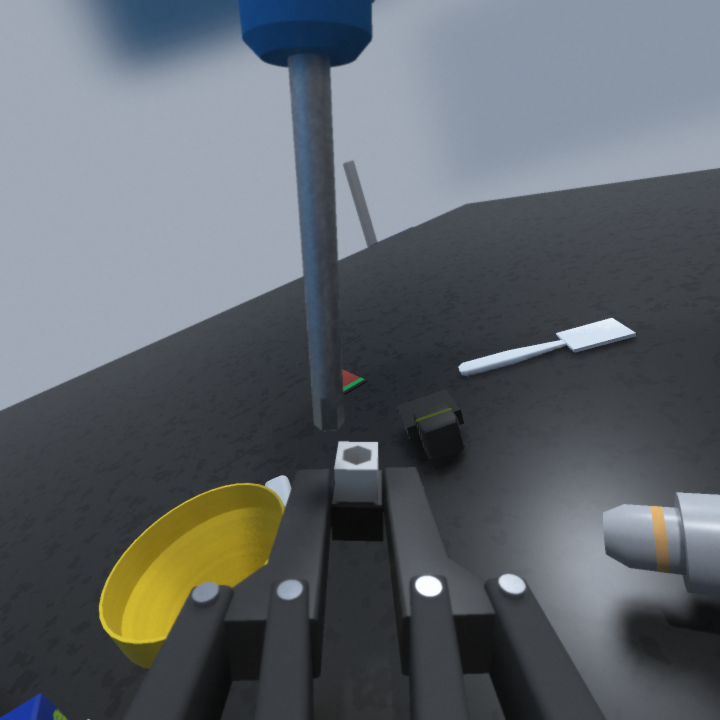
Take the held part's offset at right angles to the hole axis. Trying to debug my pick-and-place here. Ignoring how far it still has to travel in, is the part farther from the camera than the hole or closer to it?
Farther

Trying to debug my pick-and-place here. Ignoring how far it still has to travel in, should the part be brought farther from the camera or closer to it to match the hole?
Closer

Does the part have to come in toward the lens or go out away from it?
in

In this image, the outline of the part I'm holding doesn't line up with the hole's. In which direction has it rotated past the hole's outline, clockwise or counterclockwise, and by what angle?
Clockwise, 20°.

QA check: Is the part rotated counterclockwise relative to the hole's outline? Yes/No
No

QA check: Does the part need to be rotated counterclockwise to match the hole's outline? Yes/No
Yes

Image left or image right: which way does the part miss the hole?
Image left

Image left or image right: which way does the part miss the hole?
Image left
